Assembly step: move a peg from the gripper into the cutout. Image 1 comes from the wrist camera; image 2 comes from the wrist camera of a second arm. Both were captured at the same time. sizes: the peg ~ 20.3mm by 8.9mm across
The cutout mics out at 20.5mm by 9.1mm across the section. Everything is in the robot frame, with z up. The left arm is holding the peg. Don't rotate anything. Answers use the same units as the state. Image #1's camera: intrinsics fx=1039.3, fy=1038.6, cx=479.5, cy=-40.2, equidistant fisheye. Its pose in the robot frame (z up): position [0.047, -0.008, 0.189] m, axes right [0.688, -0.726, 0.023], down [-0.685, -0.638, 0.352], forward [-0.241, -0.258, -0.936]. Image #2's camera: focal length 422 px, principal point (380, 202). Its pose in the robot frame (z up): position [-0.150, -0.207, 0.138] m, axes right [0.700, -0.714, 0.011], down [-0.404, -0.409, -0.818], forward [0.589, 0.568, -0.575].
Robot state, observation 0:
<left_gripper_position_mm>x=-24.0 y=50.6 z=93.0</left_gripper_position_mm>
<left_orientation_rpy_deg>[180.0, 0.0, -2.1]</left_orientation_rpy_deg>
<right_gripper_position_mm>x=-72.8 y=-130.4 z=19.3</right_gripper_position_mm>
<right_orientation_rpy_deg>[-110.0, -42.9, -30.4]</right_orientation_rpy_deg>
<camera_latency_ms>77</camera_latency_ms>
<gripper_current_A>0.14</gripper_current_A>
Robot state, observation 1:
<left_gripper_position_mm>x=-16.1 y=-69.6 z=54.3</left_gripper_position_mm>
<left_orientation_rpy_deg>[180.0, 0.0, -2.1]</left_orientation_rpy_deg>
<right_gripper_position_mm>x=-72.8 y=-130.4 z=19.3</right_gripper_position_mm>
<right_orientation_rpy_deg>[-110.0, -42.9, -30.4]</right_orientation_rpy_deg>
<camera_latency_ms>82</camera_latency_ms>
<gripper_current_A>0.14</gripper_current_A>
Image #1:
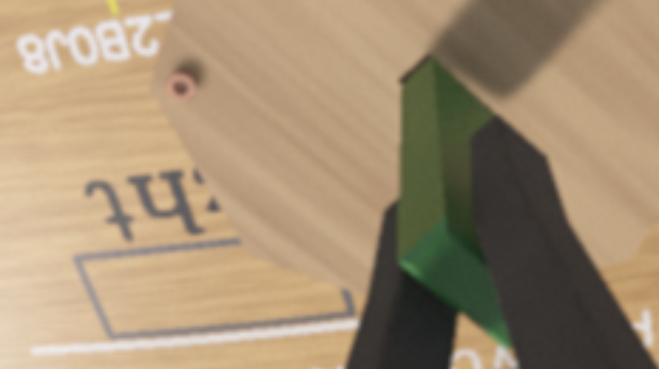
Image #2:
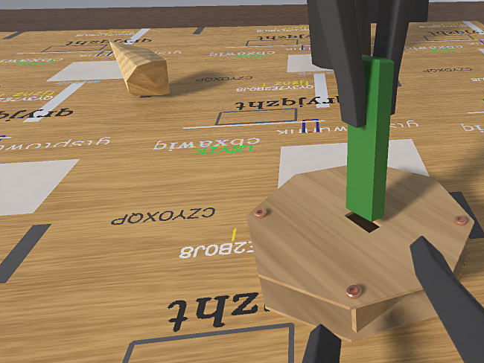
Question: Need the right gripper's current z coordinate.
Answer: 19.3
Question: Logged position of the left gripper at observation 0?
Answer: x=-24.0 y=50.6 z=93.0
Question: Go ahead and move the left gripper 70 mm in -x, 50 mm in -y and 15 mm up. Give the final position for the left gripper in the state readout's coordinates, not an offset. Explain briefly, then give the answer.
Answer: Now at x=-16.1 y=-69.6 z=54.3
Move by x=-70.0 y=-50.0 z=15.0
x: -16.1 - 70.0 = -86.1
y: -69.6 - 50.0 = -119.6
z: 54.3 + 15.0 = 69.3
Final answer: x=-86.1 y=-119.6 z=69.3
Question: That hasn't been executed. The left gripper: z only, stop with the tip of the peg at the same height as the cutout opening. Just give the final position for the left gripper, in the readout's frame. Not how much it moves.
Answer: x=-16.1 y=-69.6 z=50.7
